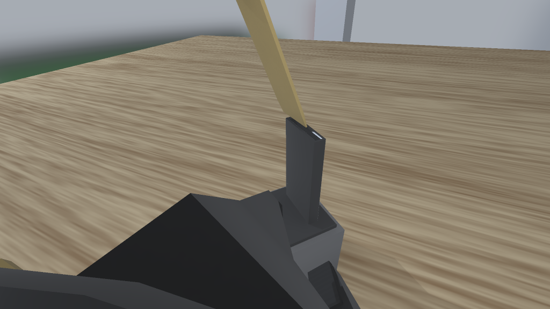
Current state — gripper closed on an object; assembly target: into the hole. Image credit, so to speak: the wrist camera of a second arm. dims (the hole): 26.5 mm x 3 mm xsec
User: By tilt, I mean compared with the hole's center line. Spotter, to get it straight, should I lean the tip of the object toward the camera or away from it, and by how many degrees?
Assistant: Toward the camera, 11°
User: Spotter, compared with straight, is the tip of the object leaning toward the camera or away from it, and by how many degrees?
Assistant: Away from the camera, 11°
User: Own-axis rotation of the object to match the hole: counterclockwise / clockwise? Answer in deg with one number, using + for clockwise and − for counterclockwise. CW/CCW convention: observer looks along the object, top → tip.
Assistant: 2
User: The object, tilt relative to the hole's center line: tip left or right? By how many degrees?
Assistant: 18° right
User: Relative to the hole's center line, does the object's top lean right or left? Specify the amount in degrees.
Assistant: 18° left
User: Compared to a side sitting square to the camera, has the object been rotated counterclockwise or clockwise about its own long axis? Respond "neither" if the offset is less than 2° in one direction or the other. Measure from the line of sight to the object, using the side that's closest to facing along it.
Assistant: counterclockwise
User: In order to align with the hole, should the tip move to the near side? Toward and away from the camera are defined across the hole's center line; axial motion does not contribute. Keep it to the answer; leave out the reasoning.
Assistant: yes
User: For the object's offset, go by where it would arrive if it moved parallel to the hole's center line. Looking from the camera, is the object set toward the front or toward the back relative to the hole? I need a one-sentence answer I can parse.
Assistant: It is set toward the back.
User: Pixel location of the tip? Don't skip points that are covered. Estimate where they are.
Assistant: [294, 118]
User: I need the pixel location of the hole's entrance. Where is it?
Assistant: [304, 127]
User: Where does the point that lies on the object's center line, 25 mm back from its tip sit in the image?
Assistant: [278, 78]
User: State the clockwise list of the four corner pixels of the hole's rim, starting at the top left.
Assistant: [289, 118], [294, 117], [321, 138], [315, 139]
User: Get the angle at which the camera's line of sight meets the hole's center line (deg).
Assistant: 62
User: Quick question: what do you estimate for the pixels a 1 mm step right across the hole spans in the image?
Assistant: 1.9
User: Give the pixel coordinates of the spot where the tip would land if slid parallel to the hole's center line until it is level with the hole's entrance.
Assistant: [294, 120]
